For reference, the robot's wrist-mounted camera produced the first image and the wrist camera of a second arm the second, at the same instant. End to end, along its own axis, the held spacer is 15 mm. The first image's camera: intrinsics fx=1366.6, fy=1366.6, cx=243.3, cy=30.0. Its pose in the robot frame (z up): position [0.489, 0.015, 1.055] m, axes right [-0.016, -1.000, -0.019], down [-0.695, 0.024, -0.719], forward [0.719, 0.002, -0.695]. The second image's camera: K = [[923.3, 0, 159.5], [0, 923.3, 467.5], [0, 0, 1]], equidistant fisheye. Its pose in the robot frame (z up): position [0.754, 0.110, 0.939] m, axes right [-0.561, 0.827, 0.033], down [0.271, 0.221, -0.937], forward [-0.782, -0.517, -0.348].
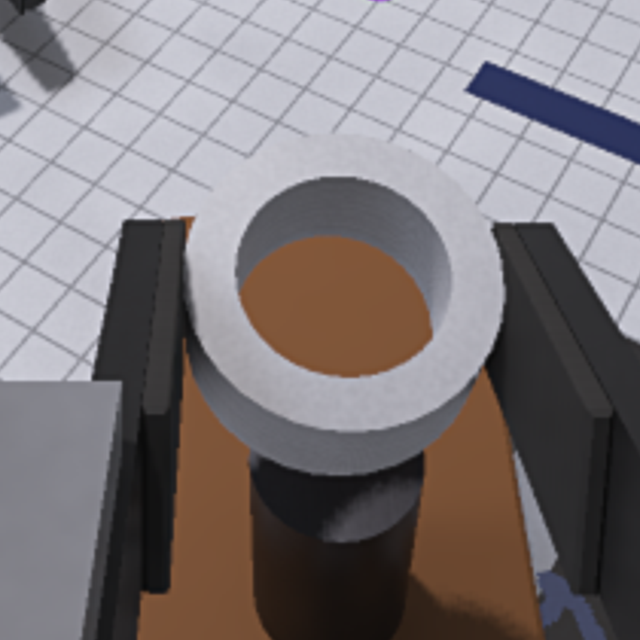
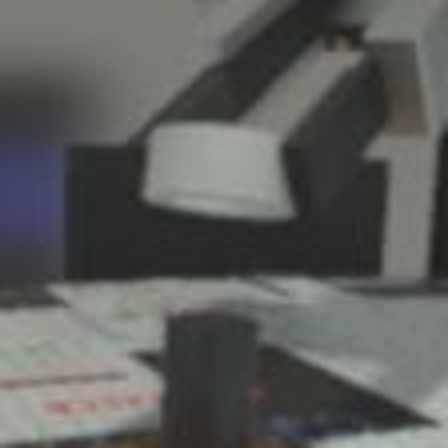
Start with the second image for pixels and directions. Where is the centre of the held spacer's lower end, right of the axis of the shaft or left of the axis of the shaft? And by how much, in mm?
right, 0.4 mm
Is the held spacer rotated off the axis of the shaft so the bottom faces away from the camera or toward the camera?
toward
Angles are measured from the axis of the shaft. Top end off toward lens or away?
away
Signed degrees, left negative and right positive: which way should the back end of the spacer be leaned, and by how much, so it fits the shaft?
-3.8°
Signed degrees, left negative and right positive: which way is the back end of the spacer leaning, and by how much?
+3.8°
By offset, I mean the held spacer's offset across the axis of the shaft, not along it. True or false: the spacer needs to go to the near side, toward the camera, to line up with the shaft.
False
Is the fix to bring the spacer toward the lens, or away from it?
Away from the lens, 1.8 mm.
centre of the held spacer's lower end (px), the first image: [332, 327]
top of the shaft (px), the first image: [336, 457]
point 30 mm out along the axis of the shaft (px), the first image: [344, 320]
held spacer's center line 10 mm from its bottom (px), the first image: [339, 291]
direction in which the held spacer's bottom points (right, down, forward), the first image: [-0.03, 0.56, 0.83]
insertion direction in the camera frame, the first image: [0.02, 0.72, 0.69]
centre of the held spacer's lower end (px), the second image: [218, 205]
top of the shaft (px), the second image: [211, 321]
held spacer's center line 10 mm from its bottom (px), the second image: [223, 161]
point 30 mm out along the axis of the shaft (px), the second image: [217, 190]
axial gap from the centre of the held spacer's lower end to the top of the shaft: 26.7 mm
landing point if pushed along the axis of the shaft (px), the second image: [213, 322]
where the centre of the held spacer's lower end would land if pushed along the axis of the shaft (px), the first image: [326, 447]
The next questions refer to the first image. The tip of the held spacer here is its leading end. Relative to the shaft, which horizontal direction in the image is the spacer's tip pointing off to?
Left
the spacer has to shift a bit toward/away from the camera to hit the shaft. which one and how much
toward, 1.2 mm
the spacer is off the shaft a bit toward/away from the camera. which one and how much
away, 1.2 mm
